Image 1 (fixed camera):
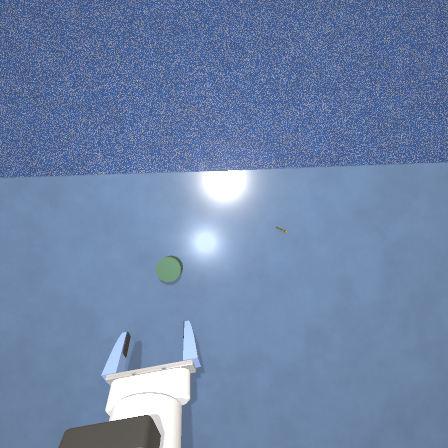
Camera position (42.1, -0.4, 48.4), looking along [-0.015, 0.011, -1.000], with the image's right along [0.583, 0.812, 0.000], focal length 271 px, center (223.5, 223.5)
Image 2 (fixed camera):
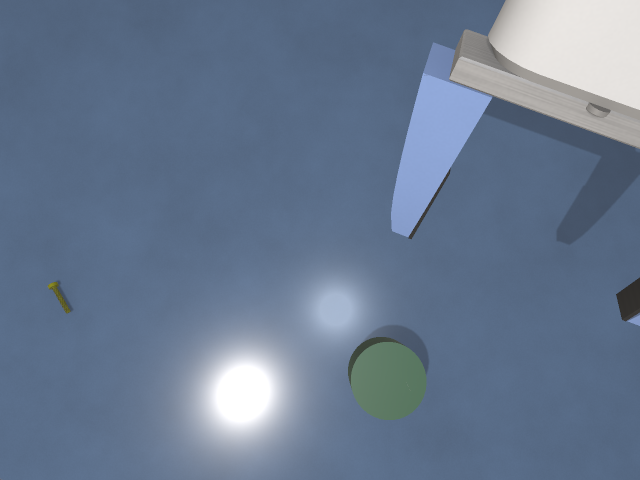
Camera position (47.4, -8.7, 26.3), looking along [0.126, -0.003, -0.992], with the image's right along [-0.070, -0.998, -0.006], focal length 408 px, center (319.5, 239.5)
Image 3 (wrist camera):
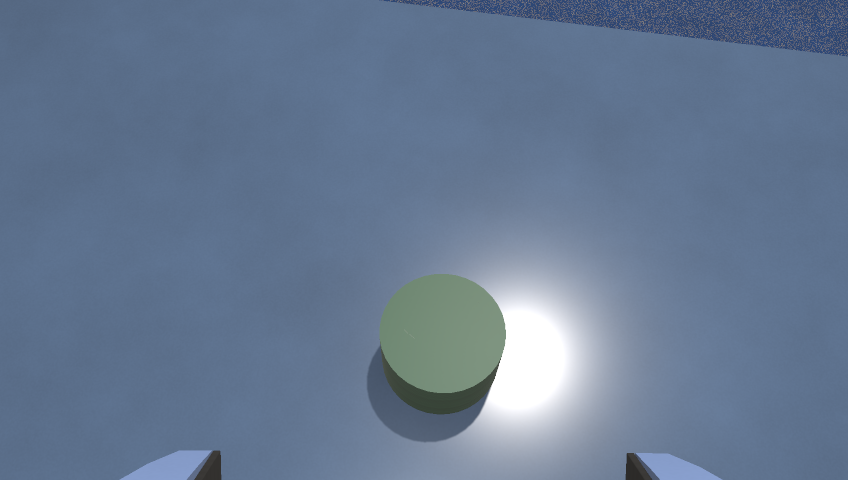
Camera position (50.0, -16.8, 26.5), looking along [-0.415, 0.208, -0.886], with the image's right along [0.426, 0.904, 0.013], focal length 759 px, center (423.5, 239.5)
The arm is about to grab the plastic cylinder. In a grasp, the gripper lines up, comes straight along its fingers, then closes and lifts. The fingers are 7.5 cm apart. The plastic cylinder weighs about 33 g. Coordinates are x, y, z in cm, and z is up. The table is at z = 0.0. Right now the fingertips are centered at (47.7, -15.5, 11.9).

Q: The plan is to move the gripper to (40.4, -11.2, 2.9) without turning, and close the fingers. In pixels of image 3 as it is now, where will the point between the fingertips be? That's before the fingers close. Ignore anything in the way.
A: (442, 272)

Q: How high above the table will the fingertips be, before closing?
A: 2.9 cm

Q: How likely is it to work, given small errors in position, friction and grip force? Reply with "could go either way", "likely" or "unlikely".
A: unlikely

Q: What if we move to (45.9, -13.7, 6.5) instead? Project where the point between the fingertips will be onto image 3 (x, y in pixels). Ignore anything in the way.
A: (454, 424)

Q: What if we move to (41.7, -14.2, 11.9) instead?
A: (362, 200)
